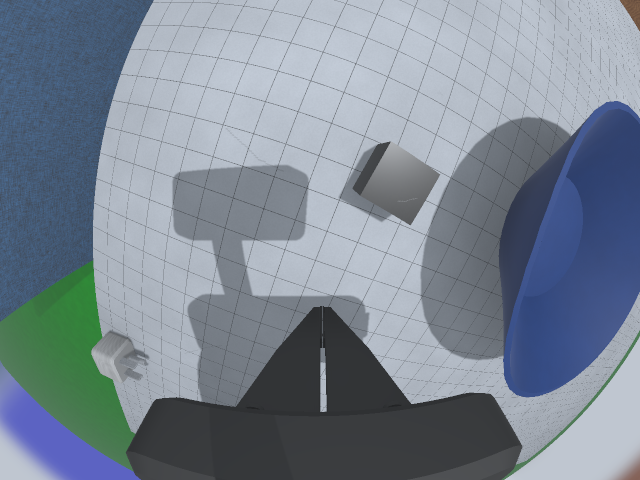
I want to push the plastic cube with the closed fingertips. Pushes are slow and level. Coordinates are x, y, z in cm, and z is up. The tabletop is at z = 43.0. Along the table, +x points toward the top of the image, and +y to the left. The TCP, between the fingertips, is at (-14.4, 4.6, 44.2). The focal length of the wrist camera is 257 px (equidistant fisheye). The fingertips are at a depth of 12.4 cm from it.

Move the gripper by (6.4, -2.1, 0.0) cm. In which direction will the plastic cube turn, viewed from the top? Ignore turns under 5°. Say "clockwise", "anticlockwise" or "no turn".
clockwise

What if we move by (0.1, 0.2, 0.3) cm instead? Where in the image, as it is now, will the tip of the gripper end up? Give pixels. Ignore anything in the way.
(317, 312)

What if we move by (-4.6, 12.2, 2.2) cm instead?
(130, 374)

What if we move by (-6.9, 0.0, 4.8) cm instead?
(322, 461)
